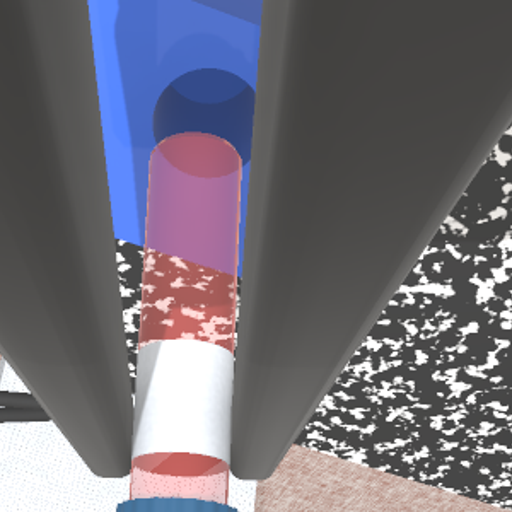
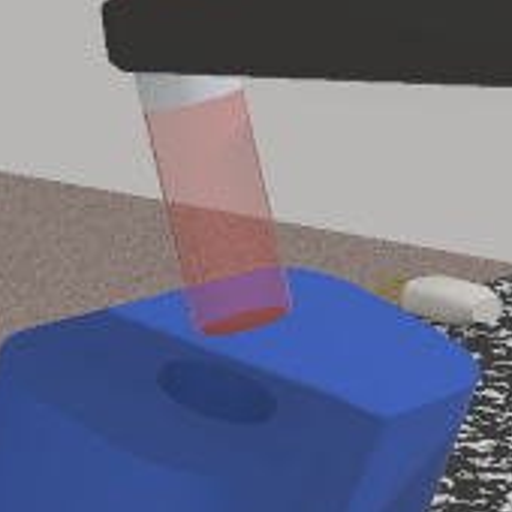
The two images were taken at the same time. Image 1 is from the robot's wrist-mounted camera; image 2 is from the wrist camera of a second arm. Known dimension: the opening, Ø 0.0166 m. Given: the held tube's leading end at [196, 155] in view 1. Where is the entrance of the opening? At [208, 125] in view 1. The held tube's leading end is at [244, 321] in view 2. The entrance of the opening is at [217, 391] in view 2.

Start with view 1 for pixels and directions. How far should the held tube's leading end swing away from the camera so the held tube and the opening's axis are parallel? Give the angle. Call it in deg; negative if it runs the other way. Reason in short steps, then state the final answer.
If it were straight, the held tube would be seen about 26° from end-on
It's seen about 59° from end-on
Its rear end leans 59 - 26 = 33° further from the camera, so its leading end points nearer to the camera
Answer: 33

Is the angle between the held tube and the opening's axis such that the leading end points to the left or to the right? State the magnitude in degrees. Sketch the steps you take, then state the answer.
Leading end at [196, 155]
50 mm back along its center line: [178, 502]
If it were straight, that would be at [189, 373]
The difference has a component of 10.1 px to the left
At about 8.47 px/mm, that's 10.1 / 8.47 = 1.2 mm
Its rear end leans asin(1.2 / 50) = 1° that way, so its leading end points to the right
Answer: 1° right

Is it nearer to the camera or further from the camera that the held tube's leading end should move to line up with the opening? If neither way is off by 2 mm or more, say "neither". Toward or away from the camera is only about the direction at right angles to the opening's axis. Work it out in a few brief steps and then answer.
View 1: leading end at [196, 155], opening at [208, 125]
View 2: leading end at [244, 321], opening at [217, 391]
Let g be the gap along the axis, d the offset away from view 1's camera, and s the offset to the right in view 1
s ≈ -1.7 mm
In view 1 it looks 4.0 mm out along the axis: 0.41 g + 0.91 d + 0.01 s = 4.0
In view 2 it looks 9.5 mm out along the axis: 0.92 g + 0.07 d - 0.4 s = 9.5
Solving: g = 9.6 mm, d = 0.1 mm
Answer: neither
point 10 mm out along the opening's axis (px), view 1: [208, 156]
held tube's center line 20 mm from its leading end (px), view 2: [209, 172]
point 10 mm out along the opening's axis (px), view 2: [242, 322]
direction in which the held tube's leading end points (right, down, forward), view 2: [0.21, 0.97, 0.08]
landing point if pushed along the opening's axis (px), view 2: [220, 386]
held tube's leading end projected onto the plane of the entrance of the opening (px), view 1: [197, 125]
